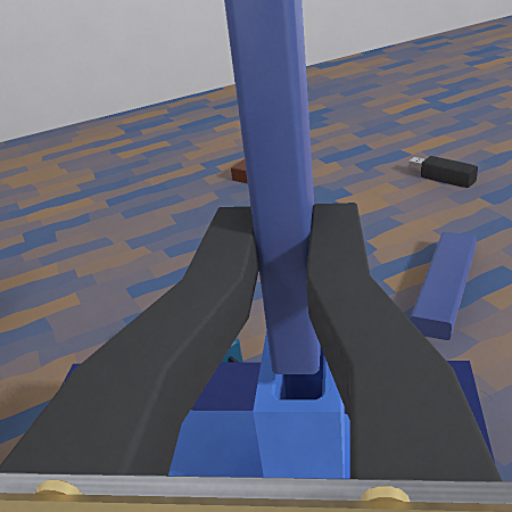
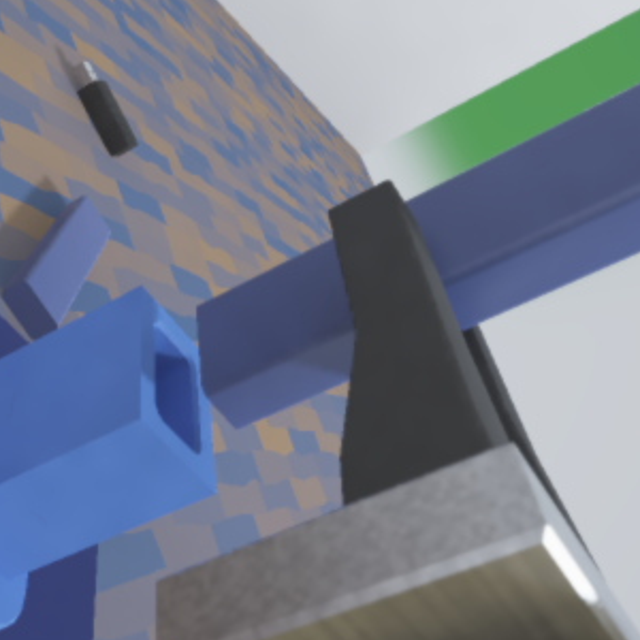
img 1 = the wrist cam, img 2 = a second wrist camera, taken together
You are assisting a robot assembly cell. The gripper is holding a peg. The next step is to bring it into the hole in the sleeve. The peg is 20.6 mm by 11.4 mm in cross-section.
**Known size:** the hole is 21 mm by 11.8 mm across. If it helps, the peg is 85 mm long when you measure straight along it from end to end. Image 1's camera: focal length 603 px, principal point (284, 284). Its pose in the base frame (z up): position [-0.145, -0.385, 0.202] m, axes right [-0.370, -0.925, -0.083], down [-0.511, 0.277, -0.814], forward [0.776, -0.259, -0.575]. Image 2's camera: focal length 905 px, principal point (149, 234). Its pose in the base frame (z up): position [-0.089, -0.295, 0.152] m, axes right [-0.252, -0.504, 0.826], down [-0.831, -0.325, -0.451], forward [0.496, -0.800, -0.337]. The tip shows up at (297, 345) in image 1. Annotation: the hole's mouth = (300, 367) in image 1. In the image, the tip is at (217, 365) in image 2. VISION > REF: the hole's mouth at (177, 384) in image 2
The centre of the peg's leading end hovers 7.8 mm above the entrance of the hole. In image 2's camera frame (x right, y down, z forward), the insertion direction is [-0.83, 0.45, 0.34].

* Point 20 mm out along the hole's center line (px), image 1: (294, 306)
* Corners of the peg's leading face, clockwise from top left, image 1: (278, 319), (321, 319), (319, 374), (270, 374)
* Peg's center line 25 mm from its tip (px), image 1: (290, 262)
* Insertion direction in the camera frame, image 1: [0.08, 0.81, 0.58]
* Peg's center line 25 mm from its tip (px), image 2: (357, 299)
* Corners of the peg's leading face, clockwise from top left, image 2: (195, 301), (231, 342), (240, 434), (201, 392)
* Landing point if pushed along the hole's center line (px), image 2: (176, 384)
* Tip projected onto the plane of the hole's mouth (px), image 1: (299, 368)
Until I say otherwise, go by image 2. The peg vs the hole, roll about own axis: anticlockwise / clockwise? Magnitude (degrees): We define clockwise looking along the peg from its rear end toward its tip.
0°
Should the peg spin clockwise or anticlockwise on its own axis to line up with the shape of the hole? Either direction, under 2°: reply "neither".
neither
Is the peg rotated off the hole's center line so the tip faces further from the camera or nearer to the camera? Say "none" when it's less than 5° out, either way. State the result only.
none
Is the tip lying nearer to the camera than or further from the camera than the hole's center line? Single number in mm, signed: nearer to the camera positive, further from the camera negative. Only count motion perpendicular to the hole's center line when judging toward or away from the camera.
+0.1
